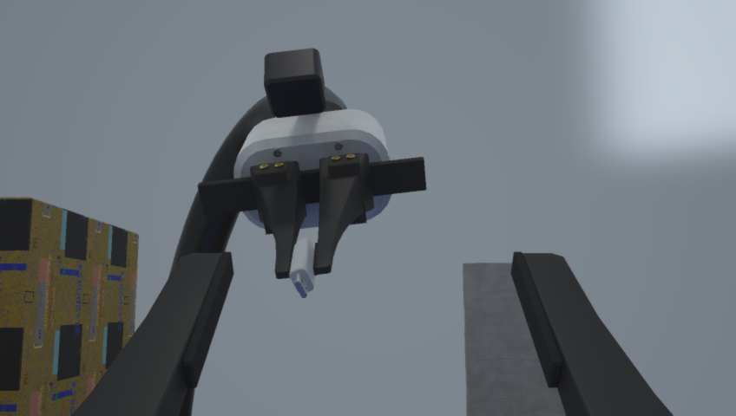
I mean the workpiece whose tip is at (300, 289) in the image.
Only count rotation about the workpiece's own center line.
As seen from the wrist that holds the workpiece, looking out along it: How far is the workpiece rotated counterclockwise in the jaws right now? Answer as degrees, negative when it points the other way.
-17
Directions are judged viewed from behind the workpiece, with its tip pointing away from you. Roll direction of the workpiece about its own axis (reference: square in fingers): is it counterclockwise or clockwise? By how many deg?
clockwise, 17°
